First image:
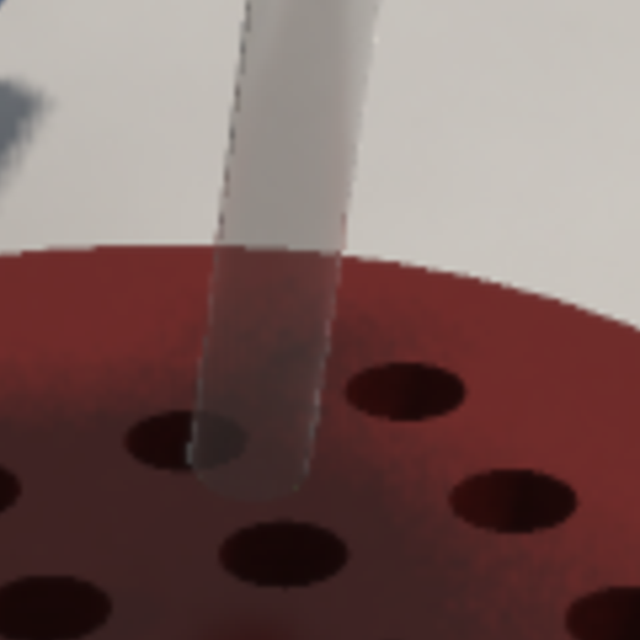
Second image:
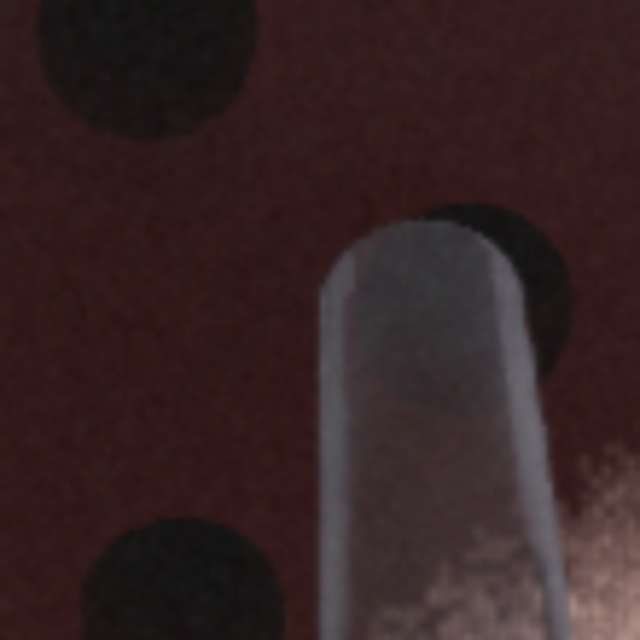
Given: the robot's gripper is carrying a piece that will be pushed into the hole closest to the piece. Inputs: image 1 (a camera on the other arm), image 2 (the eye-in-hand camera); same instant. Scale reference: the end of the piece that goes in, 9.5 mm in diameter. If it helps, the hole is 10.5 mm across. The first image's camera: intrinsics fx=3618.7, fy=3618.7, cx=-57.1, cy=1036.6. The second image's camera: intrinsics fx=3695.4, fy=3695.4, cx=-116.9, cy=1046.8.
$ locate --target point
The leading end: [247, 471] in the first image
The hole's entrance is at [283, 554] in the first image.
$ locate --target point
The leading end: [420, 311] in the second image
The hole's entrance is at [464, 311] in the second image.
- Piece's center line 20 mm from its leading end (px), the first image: [278, 249]
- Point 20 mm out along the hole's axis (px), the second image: [496, 412]
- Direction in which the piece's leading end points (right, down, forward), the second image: [0.09, -0.52, 0.85]
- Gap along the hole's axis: 9 mm
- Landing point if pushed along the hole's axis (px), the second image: [409, 272]
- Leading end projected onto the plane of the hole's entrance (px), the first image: [247, 564]

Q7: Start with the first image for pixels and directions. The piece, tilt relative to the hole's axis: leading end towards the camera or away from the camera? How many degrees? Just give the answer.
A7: 4.7° away

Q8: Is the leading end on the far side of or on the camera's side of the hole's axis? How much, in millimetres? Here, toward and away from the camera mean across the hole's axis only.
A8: 2 mm to the camera's side

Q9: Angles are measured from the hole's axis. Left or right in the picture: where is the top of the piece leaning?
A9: Right

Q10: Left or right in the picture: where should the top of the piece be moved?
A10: Left

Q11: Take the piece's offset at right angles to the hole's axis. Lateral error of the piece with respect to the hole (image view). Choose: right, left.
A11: Left

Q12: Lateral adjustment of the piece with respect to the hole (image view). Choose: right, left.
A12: Right

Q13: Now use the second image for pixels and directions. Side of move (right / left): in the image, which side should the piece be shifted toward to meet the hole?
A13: Right

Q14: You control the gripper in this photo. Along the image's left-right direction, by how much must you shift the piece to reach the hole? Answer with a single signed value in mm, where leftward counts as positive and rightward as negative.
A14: -3 mm

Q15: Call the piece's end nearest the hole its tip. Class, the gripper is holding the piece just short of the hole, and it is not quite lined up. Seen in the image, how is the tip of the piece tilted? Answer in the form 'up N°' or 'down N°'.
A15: up 8.0°

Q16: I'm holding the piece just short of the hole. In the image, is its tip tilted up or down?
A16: Up
